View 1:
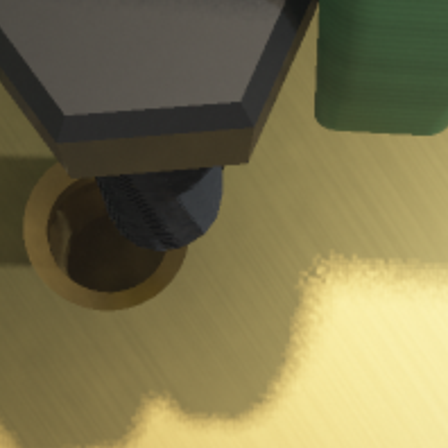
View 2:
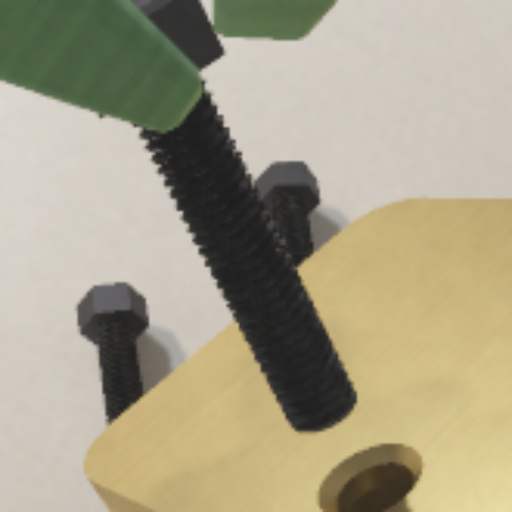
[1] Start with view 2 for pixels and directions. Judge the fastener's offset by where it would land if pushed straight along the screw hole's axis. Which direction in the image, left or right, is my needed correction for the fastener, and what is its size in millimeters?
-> Right, 1.2 mm
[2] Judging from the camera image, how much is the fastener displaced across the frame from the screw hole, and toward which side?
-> 1.2 mm toward the left
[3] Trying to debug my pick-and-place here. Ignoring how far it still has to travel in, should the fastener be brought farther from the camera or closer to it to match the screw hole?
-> Closer
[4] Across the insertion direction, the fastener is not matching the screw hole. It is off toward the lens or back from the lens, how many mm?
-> Back from the lens, 5.2 mm.
